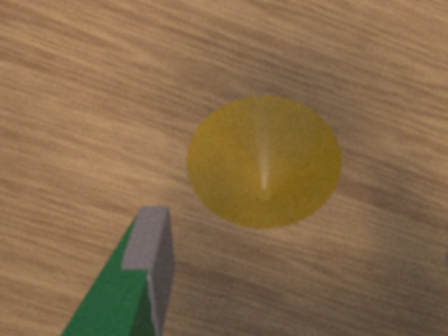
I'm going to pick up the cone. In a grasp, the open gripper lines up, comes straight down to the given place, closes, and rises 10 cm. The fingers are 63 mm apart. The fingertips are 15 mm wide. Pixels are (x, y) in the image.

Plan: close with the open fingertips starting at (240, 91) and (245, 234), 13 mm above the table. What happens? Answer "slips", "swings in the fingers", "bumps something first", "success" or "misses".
slips
